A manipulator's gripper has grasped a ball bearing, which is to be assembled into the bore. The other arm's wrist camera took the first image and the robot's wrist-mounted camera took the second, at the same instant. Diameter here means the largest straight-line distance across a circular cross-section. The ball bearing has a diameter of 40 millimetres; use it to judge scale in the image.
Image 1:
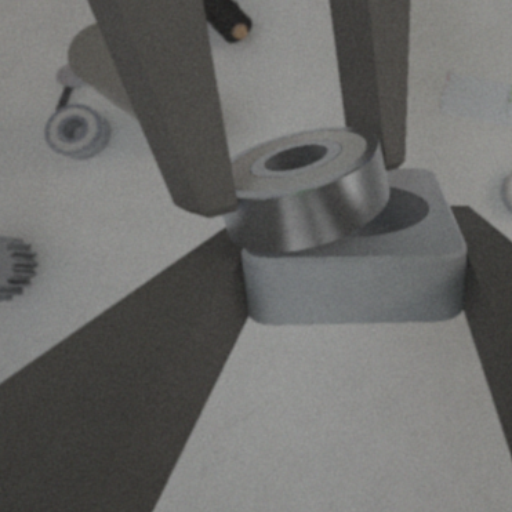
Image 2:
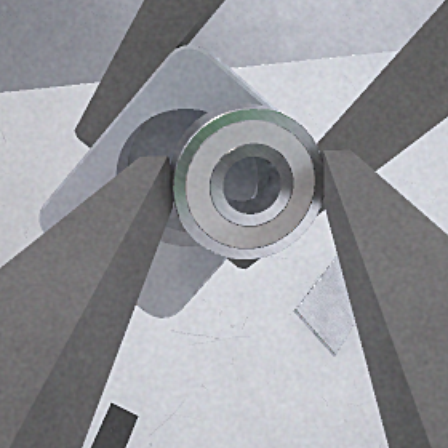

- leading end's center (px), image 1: (310, 205)
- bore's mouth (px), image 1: (356, 206)
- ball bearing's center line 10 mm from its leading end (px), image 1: (299, 168)
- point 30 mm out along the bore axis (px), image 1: (353, 97)
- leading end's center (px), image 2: (242, 174)
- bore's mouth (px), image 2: (187, 179)
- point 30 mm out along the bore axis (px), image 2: (169, 207)
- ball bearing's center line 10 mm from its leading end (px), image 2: (250, 182)
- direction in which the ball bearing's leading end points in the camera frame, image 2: [-0.27, -0.16, 0.95]
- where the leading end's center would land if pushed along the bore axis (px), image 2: (243, 170)
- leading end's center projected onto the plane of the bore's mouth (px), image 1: (311, 224)

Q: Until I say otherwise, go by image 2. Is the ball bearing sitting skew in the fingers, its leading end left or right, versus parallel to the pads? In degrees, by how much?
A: left, 13 degrees

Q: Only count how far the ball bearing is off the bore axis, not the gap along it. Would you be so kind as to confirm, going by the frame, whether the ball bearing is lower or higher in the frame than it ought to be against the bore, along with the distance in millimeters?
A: Higher, 2.3 mm

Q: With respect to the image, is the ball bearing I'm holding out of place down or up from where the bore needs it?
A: up

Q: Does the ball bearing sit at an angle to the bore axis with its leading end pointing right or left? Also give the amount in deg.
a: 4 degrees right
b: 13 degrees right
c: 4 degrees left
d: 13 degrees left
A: d

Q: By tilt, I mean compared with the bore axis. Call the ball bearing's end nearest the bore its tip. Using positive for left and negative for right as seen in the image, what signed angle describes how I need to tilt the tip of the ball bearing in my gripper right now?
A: -13°

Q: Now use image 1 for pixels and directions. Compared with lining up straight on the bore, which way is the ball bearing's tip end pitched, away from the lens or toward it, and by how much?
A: Away from the lens, 7°

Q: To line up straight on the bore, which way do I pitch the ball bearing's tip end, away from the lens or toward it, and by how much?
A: Toward the lens, 7°
